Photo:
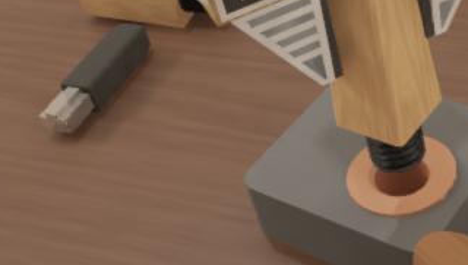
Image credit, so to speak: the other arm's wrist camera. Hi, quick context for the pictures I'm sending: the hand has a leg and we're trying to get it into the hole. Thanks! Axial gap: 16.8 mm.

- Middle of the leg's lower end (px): [398, 154]
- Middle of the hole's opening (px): [401, 172]
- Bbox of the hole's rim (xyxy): [373, 152, 428, 193]
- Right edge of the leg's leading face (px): [423, 149]
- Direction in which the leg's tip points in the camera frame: [0.11, 0.77, 0.63]
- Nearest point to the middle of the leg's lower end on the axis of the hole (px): [393, 131]
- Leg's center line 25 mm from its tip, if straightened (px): [384, 86]
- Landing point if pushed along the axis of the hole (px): [406, 195]

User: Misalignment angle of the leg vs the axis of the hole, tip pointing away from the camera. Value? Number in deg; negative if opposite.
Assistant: 0

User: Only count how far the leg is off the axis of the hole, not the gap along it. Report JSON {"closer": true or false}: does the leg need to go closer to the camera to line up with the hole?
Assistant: {"closer": false}

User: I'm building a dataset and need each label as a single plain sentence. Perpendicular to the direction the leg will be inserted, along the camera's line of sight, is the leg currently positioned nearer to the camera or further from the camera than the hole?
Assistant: It is positioned nearer to the camera.
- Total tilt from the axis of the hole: 0 deg
